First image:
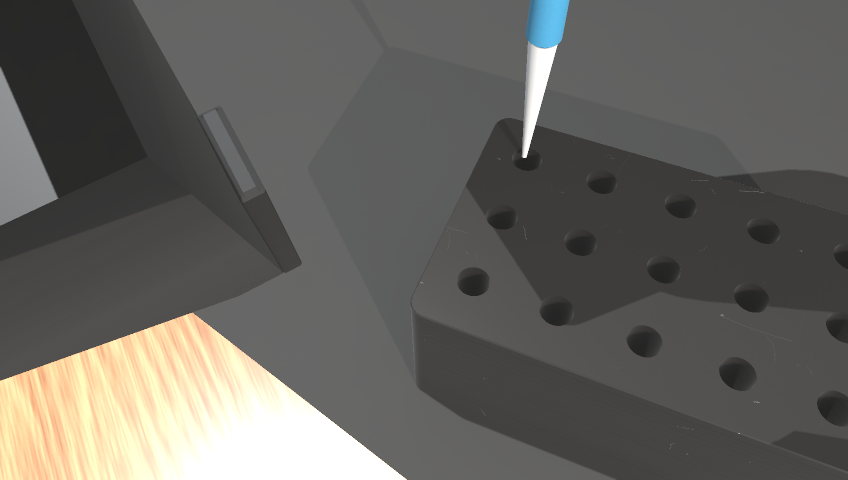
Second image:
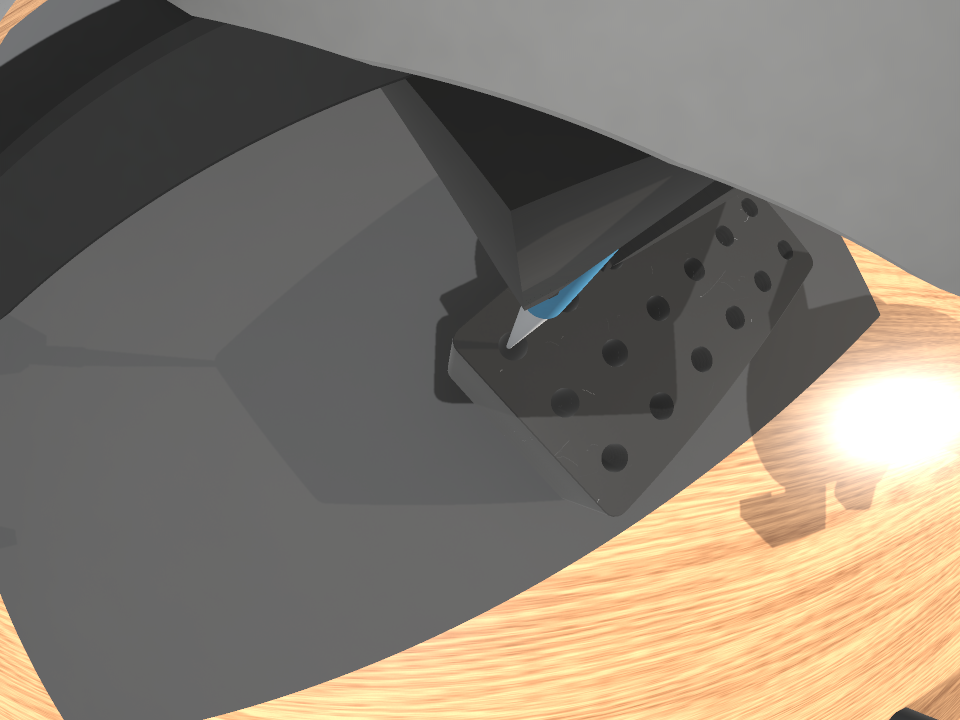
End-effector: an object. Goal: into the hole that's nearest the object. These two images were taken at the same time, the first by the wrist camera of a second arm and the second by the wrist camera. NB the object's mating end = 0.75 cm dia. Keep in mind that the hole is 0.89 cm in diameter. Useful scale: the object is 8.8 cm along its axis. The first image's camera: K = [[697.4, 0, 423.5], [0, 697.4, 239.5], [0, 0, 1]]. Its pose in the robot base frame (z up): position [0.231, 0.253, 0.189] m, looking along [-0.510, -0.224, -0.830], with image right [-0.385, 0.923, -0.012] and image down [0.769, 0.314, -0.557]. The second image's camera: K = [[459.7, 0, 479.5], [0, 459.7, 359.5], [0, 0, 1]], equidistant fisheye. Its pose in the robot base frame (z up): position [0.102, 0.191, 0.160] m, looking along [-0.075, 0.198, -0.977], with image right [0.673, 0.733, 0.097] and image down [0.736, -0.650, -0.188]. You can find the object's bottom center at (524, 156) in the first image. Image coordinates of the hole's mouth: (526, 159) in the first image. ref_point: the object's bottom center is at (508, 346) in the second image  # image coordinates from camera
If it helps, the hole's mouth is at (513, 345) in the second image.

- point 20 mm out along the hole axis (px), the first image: (534, 111)
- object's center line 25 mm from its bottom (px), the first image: (534, 95)
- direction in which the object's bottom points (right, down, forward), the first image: [0.01, 0.56, 0.83]
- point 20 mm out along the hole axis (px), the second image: (526, 328)
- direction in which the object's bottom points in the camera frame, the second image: [-0.10, 0.19, 0.98]
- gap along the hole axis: 0 mm
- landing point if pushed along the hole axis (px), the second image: (508, 346)
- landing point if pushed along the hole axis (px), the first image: (524, 156)

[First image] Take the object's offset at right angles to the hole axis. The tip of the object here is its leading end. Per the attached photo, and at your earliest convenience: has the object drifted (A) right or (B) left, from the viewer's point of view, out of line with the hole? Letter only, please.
B

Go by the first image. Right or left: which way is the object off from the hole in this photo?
It's off to the left.

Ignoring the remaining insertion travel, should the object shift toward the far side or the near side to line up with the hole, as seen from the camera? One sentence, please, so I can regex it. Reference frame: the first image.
It should shift toward the near side.

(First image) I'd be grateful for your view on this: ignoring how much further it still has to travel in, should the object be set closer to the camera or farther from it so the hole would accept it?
closer
